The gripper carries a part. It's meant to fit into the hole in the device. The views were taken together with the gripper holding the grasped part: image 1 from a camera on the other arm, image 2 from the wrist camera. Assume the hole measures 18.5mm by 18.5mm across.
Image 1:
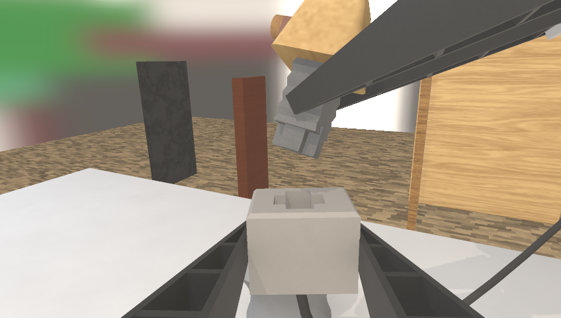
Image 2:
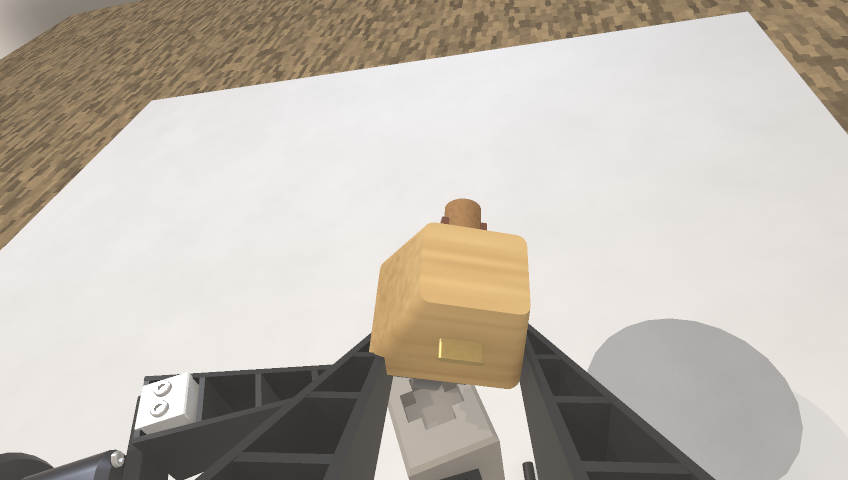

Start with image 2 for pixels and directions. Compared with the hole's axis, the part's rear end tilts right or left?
right
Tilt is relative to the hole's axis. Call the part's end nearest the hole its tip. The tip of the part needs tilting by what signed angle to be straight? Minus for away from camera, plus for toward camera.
+19°
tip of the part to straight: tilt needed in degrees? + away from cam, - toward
-19°
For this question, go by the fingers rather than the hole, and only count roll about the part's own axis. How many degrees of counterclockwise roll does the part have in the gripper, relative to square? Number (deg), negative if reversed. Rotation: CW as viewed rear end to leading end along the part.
-2
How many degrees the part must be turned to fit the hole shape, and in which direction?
22° counterclockwise
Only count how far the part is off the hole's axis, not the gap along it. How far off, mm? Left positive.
-1 mm
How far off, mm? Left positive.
-1 mm
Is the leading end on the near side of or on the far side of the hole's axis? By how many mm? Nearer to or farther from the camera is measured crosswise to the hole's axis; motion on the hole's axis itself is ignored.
1 mm to the far side
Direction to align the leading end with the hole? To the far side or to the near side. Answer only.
near side
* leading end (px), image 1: [295, 151]
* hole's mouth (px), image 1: [298, 199]
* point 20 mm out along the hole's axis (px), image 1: [298, 146]
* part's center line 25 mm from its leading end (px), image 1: [316, 86]
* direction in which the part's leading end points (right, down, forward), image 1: [-0.32, 0.95, -0.01]
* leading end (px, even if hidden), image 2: [425, 362]
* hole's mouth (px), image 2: [431, 398]
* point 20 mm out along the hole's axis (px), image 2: [420, 362]
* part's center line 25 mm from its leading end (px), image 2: [443, 329]
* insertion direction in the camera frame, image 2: [0.16, 0.72, 0.67]
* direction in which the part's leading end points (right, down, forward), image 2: [-0.17, 0.53, 0.83]
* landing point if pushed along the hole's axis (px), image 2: [434, 393]
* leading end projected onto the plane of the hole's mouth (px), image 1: [295, 197]
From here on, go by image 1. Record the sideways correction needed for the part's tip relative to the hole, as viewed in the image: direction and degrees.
Right, 19°
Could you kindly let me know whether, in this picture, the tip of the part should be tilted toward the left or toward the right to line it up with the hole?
The tip should be tilted toward the right.
